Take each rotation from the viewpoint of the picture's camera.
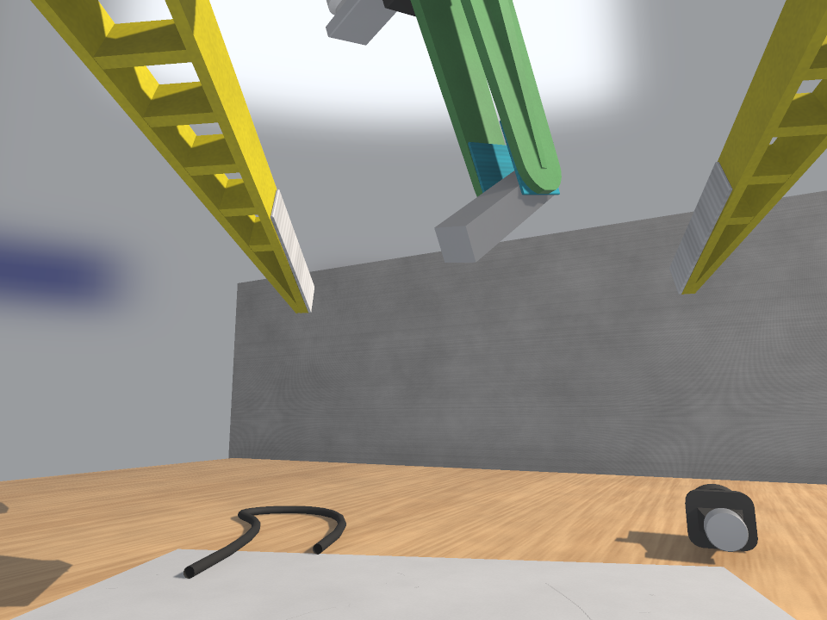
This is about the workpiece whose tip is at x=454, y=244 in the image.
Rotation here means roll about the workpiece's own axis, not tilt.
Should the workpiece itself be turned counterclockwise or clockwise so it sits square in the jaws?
Counterclockwise

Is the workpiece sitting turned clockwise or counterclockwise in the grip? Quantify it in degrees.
19.7 deg clockwise
